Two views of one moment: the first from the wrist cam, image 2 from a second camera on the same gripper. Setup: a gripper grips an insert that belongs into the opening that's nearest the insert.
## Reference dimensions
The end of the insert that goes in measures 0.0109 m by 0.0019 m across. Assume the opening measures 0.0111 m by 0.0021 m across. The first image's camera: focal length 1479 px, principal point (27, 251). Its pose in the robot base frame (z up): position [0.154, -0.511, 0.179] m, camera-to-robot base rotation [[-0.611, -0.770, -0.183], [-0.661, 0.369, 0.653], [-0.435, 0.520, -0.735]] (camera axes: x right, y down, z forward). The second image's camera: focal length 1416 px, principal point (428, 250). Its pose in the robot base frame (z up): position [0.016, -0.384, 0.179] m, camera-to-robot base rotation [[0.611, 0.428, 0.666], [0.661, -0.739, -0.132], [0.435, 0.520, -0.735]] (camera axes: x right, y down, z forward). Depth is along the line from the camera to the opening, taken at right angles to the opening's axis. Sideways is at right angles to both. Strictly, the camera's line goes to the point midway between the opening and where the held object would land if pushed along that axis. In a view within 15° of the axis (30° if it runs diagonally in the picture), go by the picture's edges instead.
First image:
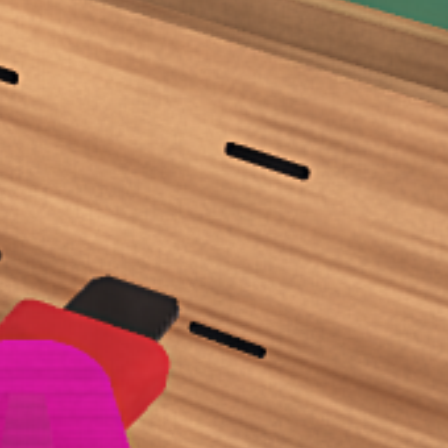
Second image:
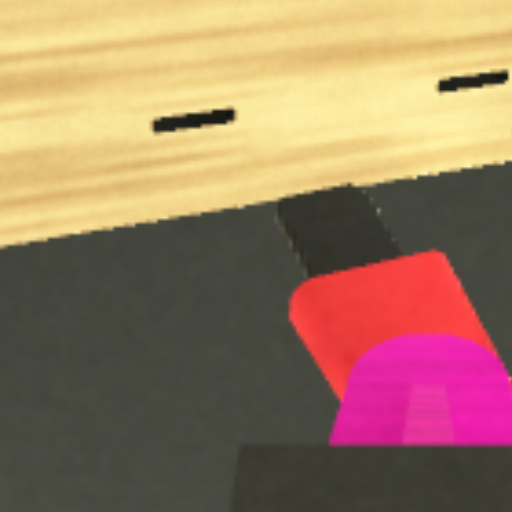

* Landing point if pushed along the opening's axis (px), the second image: (233, 87)
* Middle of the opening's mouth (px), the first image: (266, 161)

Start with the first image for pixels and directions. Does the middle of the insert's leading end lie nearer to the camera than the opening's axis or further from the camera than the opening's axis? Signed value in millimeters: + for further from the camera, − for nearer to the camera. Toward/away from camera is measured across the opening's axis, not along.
+5.3
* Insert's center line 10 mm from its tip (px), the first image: (107, 328)
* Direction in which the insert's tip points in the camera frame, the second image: [-0.42, -0.67, 0.62]
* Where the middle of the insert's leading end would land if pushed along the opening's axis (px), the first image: (223, 173)

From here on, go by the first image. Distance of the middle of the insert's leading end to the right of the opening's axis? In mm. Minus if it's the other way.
-3.6

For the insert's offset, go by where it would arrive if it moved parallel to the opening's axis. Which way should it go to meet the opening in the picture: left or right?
Right
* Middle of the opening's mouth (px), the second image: (194, 120)

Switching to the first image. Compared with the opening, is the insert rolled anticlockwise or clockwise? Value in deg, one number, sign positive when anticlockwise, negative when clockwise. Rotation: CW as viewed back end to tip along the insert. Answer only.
+2
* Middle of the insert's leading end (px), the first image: (140, 292)
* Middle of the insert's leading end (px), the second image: (315, 195)

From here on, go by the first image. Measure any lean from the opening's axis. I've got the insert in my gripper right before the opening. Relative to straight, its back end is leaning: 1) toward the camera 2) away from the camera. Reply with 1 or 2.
1

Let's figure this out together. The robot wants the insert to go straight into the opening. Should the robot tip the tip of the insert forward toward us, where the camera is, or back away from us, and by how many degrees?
Forward toward us, 10 degrees.
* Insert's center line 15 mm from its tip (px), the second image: (368, 286)

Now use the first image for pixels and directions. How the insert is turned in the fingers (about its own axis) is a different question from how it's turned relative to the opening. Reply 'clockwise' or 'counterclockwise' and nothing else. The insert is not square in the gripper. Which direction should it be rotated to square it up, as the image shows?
counterclockwise

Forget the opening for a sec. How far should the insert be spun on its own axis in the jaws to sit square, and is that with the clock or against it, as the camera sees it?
3 degrees against the clock
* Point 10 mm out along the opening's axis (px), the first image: (240, 201)
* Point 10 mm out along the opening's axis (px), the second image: (220, 157)
